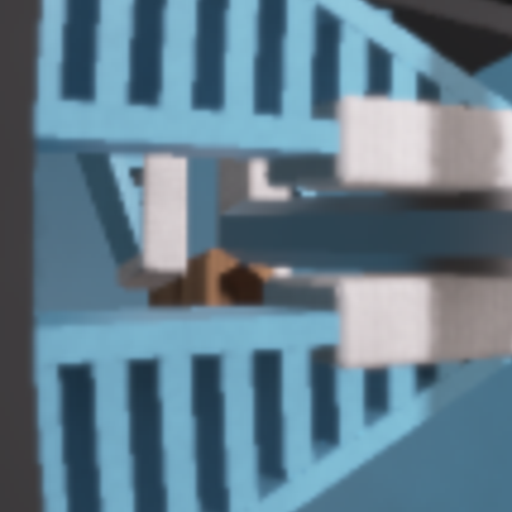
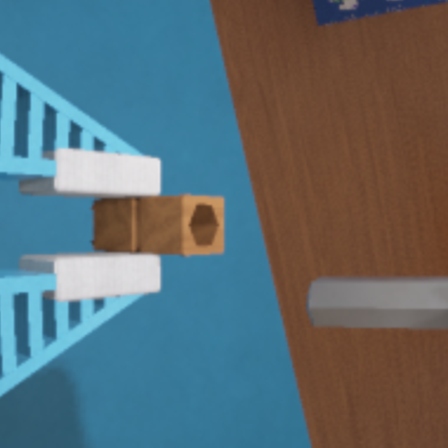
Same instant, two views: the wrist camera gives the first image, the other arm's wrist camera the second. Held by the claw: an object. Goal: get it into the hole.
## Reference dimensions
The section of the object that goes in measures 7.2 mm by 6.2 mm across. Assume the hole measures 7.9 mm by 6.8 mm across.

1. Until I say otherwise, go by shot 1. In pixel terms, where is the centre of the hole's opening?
(241, 292)
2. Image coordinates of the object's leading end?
(242, 232)
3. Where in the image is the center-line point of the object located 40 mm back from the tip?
(462, 233)
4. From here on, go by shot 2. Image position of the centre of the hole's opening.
(204, 225)
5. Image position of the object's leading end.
(314, 301)
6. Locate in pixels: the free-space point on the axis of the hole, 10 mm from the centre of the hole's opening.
(254, 225)
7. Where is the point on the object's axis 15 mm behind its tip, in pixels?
(420, 302)
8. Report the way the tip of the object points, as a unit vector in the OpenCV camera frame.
[-0.92, 0.03, 0.39]
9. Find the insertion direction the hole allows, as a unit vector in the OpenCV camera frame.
[-0.84, -0.02, 0.54]
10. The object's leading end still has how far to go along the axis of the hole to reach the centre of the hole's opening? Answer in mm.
22.1 mm
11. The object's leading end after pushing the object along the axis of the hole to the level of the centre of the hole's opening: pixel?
(193, 291)
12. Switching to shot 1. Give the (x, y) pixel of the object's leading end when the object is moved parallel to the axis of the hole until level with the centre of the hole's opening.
(168, 263)
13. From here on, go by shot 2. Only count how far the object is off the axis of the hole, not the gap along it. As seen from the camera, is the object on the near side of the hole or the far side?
near
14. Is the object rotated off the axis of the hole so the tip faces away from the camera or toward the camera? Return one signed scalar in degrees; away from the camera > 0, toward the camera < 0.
-10
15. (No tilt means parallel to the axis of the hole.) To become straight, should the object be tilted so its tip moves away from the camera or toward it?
It should be tilted so its tip moves away from the camera.
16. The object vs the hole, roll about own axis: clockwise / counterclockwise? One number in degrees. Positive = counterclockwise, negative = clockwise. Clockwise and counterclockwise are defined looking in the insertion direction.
6
